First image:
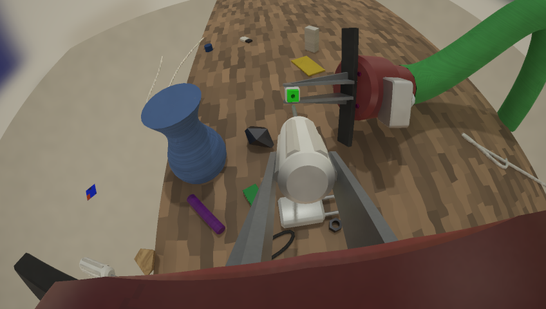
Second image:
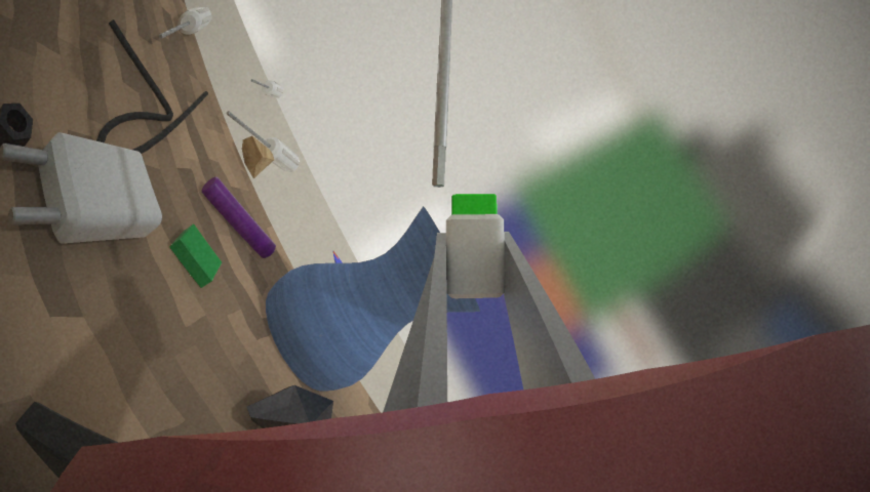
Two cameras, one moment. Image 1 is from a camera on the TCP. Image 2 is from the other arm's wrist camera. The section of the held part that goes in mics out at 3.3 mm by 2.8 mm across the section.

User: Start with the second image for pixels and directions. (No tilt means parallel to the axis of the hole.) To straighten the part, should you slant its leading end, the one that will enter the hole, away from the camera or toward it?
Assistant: away

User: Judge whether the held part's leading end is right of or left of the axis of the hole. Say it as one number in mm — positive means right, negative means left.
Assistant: -8.4

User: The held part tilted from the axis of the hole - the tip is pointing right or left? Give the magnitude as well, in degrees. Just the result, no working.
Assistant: Left, 3 degrees

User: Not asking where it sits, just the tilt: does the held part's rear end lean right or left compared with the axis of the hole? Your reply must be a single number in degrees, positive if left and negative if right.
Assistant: -3

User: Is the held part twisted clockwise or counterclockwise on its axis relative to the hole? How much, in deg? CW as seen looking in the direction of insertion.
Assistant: Can't tell exactly from this view: probably between 9 degrees counterclockwise and 45 degrees counterclockwise. A closer look or another angle would help.

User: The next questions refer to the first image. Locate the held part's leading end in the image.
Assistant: (293, 106)

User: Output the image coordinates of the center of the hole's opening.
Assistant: (293, 96)

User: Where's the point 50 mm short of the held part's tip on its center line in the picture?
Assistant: (296, 121)

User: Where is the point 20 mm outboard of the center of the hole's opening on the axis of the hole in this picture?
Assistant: (295, 101)

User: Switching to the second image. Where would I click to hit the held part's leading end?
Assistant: (438, 186)

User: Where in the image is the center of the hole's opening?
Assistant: (472, 196)

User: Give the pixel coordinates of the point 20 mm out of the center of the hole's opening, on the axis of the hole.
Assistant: (470, 118)

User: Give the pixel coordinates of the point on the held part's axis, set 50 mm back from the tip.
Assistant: (446, 19)

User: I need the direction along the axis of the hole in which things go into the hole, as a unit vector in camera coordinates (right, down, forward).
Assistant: [0.02, 1.00, 0.00]

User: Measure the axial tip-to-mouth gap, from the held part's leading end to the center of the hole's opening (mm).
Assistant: 2.6 mm

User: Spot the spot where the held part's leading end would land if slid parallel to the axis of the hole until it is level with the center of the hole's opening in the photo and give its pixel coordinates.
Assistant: (438, 196)

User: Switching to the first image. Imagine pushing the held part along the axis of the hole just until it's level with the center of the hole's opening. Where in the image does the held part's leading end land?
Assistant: (293, 105)
